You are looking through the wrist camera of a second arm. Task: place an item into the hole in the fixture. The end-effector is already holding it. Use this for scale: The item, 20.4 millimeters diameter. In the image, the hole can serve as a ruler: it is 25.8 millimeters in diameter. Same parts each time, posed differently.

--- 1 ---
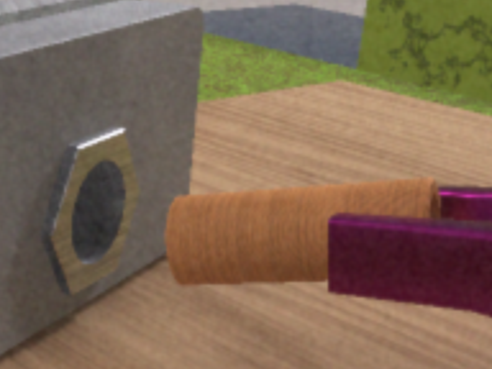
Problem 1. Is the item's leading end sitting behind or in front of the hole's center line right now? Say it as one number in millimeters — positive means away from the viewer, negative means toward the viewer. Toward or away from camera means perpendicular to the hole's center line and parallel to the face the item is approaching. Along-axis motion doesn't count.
-5.5

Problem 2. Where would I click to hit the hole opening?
[99, 212]

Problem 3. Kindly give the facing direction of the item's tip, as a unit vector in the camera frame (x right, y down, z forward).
[-0.87, -0.01, 0.49]

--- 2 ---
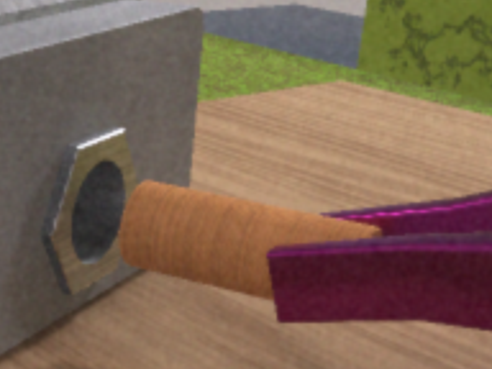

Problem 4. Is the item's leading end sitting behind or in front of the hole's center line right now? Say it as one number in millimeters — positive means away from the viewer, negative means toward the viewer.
-2.5

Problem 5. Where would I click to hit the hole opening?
[99, 212]

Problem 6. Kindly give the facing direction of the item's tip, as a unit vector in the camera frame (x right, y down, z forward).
[-0.83, -0.27, 0.49]

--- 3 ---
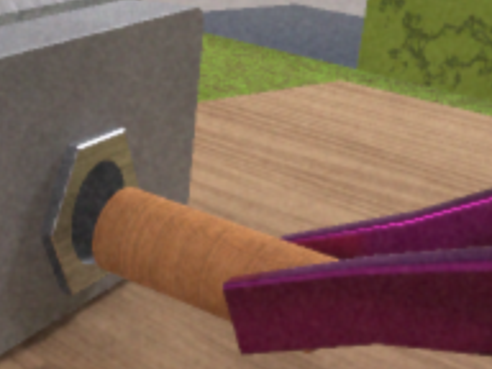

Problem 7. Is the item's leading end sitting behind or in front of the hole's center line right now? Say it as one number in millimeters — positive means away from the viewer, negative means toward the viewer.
-6.2

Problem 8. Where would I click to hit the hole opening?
[99, 212]

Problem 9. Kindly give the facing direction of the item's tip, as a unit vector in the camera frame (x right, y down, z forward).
[-0.74, -0.38, 0.55]
